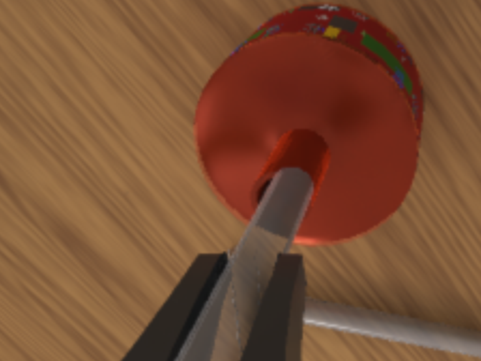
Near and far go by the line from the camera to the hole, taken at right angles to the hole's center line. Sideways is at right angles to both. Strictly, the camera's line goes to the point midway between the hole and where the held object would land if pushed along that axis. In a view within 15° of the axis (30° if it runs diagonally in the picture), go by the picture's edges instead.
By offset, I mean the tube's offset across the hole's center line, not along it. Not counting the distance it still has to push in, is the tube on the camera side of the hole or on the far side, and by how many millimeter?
On the camera side, 5 mm.
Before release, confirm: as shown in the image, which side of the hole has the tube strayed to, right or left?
Right
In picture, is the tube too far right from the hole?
Yes
